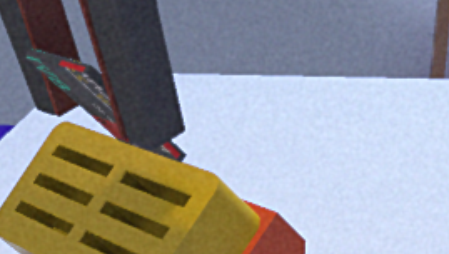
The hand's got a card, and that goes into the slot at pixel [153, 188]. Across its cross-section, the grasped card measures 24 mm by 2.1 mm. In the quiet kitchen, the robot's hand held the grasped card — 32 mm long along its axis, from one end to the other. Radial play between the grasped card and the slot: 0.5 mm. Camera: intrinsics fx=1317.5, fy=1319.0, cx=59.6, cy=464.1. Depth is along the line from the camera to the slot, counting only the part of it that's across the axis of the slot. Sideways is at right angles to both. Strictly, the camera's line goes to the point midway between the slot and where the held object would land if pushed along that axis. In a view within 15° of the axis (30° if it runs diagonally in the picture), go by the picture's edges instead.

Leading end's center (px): (152, 148)
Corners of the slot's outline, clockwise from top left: (125, 170), (191, 195), (182, 207), (118, 181)
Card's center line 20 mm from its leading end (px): (94, 94)
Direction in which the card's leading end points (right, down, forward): [0.65, 0.40, 0.64]
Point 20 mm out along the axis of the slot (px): (97, 136)
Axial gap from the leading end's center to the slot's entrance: 0.0065 m
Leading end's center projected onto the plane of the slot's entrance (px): (169, 164)
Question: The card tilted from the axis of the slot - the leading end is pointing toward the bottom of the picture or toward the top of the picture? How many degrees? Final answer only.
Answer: 1° up
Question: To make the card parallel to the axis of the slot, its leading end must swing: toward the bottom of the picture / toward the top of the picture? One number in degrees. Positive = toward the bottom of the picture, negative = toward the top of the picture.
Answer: 1
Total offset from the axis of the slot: 0.0063 m
